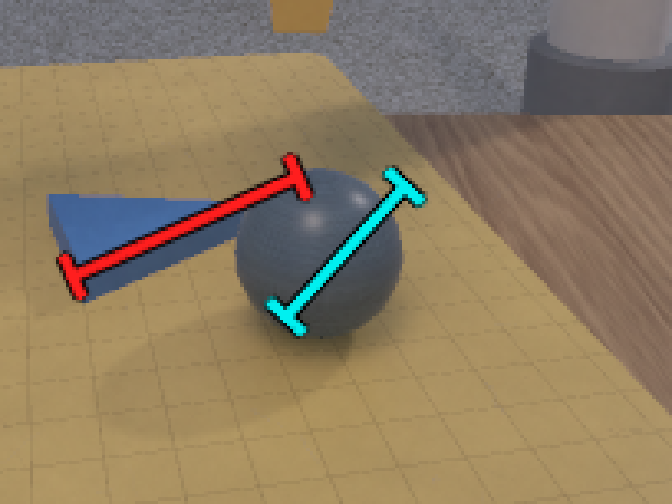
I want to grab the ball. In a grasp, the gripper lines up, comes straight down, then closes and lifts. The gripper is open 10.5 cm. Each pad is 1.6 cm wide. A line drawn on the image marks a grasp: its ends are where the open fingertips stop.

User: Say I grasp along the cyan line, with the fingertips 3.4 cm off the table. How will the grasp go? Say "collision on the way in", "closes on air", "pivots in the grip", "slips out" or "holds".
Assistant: holds
